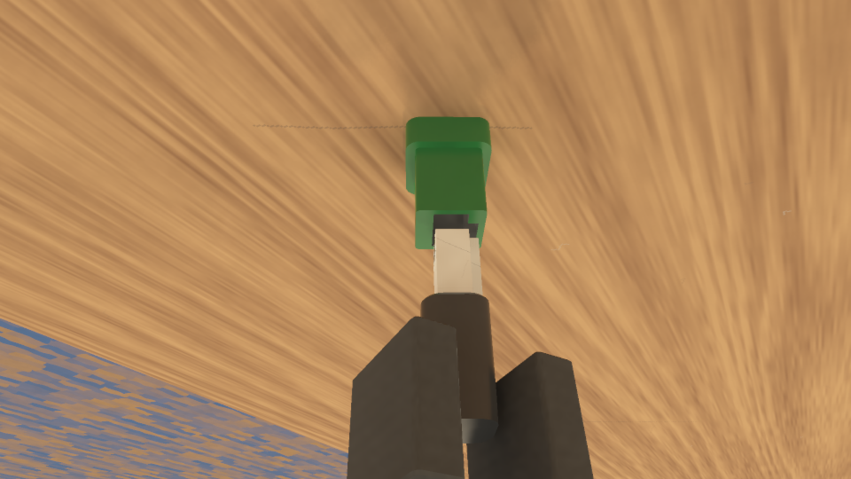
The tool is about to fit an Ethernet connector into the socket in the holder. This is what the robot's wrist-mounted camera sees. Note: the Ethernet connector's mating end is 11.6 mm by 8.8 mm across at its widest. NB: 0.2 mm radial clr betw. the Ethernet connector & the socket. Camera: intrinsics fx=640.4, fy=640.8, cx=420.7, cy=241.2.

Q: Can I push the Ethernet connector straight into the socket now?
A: Yes. It's lined up and straight, so push it straight in.

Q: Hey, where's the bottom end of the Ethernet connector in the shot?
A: [450, 243]

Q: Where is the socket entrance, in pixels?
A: [449, 230]

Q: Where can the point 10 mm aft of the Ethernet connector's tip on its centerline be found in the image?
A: [452, 286]

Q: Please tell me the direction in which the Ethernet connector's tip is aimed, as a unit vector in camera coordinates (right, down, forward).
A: [-0.02, -0.85, 0.53]

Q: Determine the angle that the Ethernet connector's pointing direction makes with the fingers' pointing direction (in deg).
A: 8

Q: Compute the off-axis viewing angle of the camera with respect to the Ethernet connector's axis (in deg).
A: 58

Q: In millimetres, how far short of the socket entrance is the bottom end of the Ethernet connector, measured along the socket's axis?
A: 3.2 mm

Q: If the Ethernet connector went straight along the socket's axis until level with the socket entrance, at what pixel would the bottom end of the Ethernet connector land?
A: [449, 230]

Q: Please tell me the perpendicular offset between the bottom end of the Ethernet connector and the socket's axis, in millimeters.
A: 0.1
